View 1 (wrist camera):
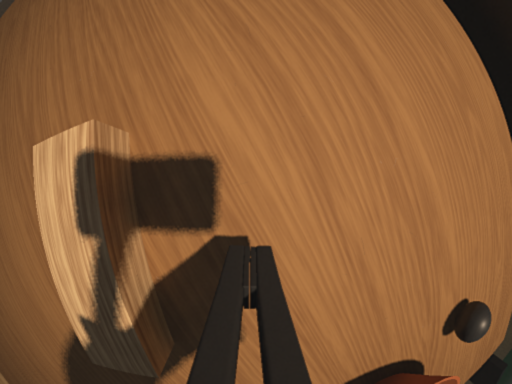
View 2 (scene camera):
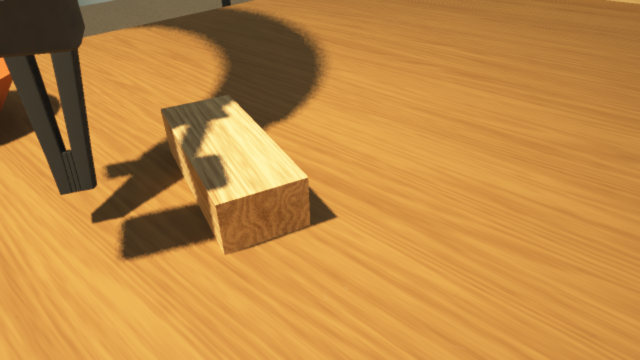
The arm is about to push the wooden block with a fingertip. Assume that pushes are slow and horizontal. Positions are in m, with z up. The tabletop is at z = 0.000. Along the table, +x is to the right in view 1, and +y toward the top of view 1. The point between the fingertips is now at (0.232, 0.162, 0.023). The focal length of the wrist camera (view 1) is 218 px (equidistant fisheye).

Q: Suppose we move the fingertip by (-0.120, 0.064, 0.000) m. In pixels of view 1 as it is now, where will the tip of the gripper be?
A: (52, 134)

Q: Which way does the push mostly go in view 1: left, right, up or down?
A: left

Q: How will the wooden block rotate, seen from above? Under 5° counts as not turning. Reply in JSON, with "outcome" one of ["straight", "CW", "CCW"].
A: {"outcome": "CCW"}

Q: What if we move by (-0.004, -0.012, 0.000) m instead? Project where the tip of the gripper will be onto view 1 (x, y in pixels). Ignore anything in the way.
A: (242, 282)

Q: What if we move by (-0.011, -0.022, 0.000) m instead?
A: (226, 300)

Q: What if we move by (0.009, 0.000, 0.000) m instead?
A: (271, 257)

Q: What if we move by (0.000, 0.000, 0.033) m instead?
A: (249, 293)
